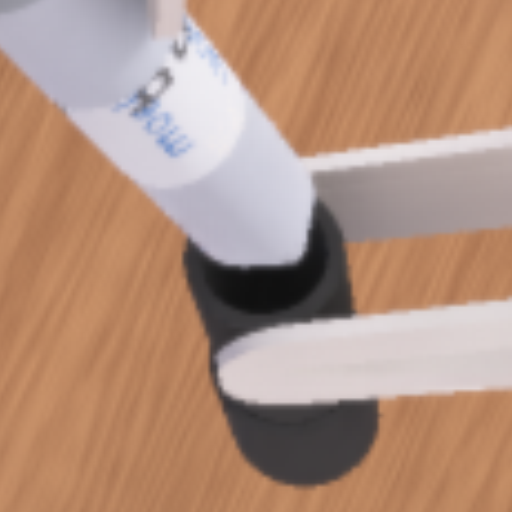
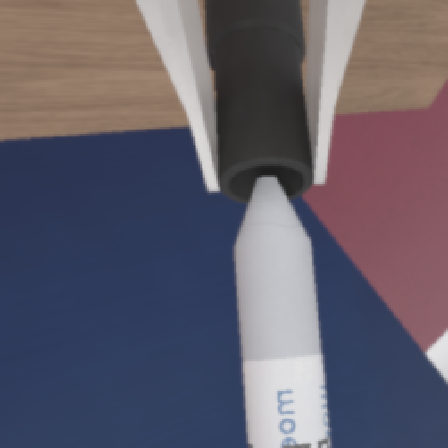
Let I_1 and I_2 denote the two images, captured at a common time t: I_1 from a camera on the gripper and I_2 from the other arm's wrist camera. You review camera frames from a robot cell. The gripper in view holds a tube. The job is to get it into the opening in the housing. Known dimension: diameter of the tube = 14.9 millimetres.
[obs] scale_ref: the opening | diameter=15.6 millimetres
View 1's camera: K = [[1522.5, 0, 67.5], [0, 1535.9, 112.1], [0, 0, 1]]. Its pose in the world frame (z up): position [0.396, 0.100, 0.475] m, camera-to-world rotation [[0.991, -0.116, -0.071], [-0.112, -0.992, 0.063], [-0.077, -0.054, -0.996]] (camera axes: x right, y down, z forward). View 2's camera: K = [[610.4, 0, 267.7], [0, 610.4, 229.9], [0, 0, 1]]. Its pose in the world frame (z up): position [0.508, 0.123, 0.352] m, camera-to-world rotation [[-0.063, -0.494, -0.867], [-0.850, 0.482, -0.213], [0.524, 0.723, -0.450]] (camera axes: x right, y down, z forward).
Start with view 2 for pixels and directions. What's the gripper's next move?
Tilt the tube's back end 14° toward the camera, pivoting on its leading end. Shift the tube 3.3 mm away from the camera. Then guide it straight in.
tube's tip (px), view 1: [289, 248]
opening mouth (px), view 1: [263, 253]
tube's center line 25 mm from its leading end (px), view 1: [212, 160]
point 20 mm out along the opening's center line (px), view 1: [243, 176]
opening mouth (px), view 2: [266, 184]
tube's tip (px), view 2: [266, 179]
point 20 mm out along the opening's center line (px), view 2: [273, 276]
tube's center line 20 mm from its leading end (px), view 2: [275, 279]
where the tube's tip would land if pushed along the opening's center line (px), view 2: [266, 176]
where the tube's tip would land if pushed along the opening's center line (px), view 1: [290, 250]
